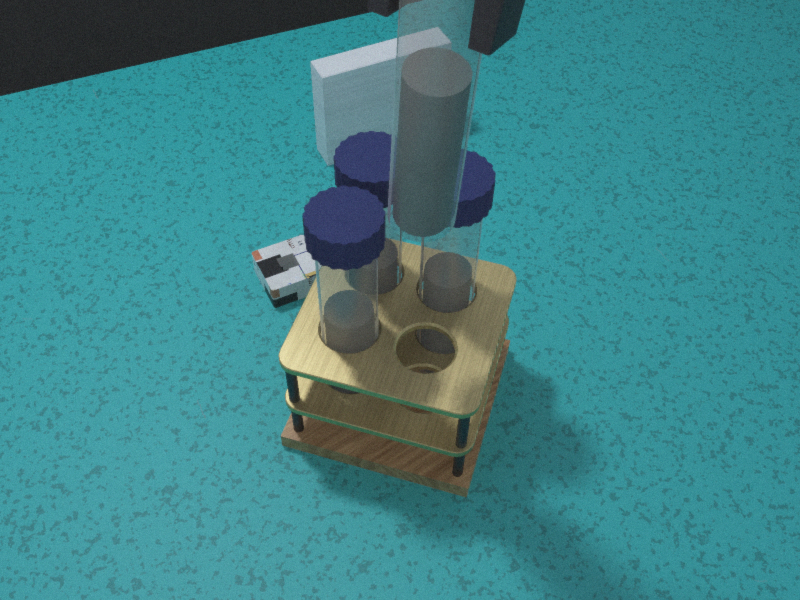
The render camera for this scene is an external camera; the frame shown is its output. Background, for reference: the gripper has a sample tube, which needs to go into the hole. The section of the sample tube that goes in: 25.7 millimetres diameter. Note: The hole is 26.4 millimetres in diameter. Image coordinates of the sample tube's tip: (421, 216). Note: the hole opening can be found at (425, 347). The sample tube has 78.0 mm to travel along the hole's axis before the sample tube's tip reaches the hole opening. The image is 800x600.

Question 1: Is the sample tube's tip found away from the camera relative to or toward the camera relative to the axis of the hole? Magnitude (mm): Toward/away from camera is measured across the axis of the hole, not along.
away, 2.8 mm
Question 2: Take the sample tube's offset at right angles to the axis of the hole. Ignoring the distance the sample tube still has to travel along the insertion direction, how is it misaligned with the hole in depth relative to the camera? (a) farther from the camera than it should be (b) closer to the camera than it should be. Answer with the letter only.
a
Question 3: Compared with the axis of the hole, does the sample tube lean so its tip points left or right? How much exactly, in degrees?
left, 2°
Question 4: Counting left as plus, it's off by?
4.4 mm
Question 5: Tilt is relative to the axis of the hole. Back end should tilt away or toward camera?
away
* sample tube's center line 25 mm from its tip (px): (426, 172)
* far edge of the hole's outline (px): (426, 324)
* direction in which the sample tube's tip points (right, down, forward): [-0.05, 0.55, 0.84]
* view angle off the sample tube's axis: 39°
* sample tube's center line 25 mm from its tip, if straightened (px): (423, 166)
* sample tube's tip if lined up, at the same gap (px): (432, 222)
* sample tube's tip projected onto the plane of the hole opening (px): (415, 341)
